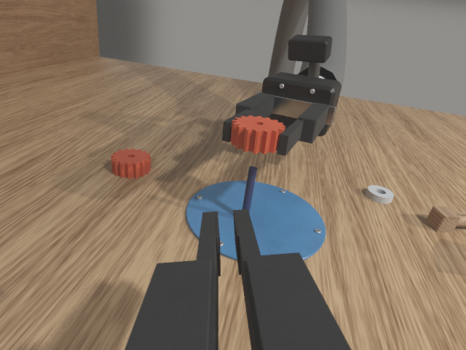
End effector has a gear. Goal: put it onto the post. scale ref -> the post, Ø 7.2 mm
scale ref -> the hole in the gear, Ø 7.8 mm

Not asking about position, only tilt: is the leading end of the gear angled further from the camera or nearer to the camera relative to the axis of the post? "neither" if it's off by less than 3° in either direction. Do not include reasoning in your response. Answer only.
neither

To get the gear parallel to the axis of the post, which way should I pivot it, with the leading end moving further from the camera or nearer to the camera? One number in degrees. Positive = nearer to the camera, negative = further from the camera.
-1

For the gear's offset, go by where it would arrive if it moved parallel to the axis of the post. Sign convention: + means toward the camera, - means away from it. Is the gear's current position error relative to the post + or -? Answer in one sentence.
The error is +.

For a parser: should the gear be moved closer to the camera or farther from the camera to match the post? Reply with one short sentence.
It should be moved farther from the camera.
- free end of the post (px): (253, 168)
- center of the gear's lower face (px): (256, 144)
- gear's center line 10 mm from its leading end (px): (257, 132)
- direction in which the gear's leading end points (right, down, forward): [-0.09, 0.89, 0.44]
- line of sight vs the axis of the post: 64°
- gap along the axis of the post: 23.7 mm
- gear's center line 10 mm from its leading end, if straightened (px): (257, 132)
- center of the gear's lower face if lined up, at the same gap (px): (257, 142)
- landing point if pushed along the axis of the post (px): (251, 169)
